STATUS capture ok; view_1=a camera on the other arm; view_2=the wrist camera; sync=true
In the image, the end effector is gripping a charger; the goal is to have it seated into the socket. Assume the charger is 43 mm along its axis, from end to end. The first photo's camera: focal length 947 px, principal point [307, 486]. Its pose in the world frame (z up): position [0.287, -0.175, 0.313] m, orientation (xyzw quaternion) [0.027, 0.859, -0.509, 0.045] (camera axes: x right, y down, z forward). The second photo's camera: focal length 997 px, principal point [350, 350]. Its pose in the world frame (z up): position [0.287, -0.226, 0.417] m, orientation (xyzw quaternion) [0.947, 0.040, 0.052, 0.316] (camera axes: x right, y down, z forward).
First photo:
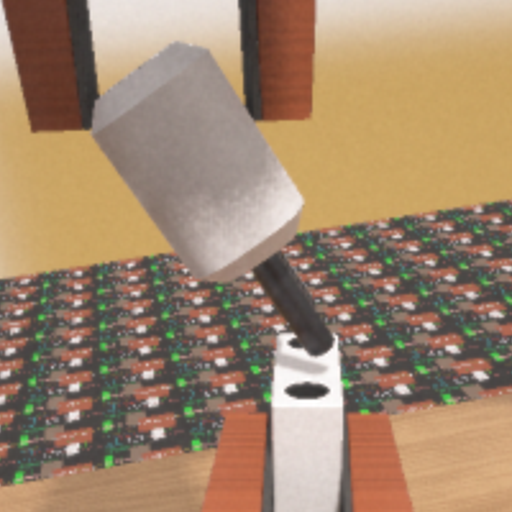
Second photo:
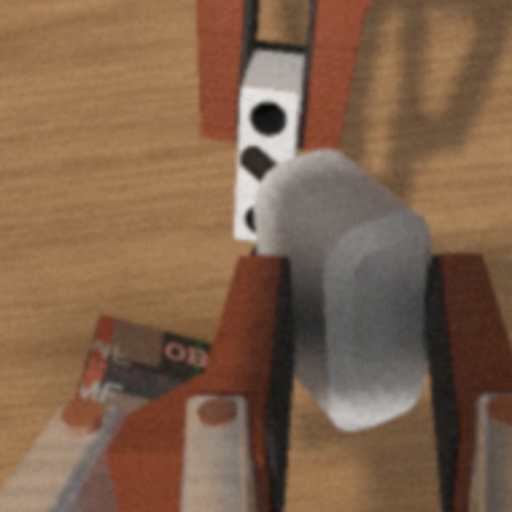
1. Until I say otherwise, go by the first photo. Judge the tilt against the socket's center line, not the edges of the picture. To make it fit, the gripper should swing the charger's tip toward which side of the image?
Left

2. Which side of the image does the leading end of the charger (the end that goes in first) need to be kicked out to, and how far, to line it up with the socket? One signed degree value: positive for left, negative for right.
33°

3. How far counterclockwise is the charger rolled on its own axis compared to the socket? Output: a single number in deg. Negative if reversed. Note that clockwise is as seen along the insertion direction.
8

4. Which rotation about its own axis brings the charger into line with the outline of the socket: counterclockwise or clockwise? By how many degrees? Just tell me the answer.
clockwise, 8°

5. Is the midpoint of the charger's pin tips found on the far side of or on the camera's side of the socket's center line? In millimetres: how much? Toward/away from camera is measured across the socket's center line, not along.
far side, 5 mm

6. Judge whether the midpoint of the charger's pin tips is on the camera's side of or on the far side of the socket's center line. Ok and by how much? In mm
far side, 5 mm

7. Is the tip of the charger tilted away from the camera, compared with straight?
Yes

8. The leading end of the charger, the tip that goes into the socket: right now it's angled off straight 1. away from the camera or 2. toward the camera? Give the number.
1

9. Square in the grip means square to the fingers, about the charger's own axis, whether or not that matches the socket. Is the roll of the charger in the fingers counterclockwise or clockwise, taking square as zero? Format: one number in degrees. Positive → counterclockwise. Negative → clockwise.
1
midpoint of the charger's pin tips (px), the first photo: [314, 331]
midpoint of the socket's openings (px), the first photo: [307, 365]
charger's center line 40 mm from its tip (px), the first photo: [150, 86]
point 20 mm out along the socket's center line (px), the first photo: [307, 226]
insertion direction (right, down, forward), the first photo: [0.00, 0.88, 0.48]
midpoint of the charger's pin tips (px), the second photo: [254, 206]
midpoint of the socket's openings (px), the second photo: [265, 171]
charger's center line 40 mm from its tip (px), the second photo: [379, 328]
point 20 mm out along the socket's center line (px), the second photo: [251, 229]
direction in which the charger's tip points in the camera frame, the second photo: [-0.51, -0.54, 0.67]
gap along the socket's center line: 3 mm
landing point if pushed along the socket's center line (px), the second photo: [256, 196]
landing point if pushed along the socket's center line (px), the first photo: [314, 353]
